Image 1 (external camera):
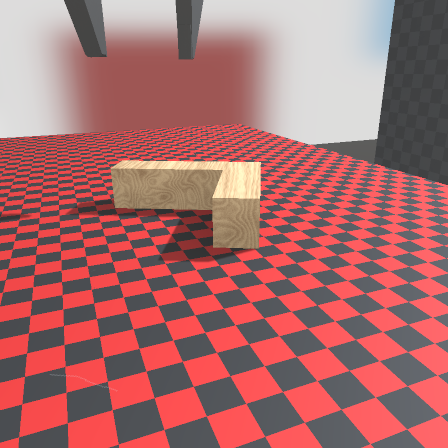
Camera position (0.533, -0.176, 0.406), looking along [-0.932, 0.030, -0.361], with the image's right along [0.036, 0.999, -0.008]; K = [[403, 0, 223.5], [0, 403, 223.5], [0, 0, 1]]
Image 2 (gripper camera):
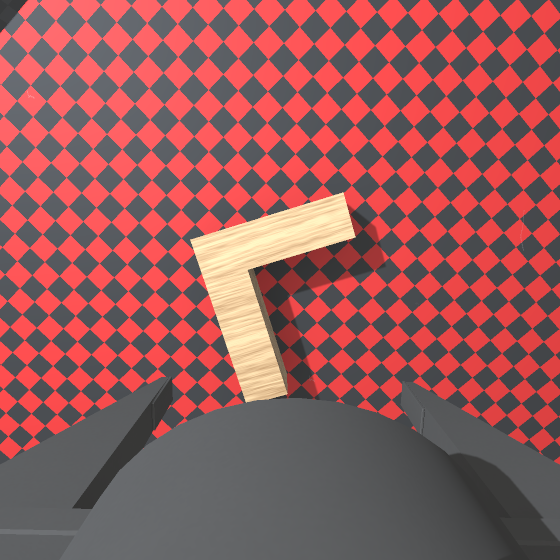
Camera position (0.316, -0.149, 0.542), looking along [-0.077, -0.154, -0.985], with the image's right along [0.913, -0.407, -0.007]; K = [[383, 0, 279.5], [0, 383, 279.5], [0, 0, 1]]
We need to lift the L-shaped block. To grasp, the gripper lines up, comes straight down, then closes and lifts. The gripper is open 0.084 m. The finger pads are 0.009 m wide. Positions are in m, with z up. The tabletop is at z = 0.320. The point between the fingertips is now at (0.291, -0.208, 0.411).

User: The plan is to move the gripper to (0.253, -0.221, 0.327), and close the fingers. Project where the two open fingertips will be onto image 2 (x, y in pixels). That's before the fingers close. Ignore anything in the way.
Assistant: (165, 367) and (305, 370)

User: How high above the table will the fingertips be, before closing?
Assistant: 0.007 m

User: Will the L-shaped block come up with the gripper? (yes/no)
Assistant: yes

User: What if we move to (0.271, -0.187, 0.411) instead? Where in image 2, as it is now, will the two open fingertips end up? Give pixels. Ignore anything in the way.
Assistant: (97, 359) and (328, 364)

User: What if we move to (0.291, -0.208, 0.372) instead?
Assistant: (196, 351) and (376, 354)

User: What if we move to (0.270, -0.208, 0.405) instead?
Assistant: (128, 402) and (346, 406)

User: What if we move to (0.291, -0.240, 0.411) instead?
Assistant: (209, 459) and (431, 464)

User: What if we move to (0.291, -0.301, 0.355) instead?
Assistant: (277, 487) and (431, 491)

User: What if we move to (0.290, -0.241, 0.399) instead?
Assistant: (213, 445) and (418, 449)

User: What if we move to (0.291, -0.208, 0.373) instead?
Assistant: (195, 352) and (376, 355)
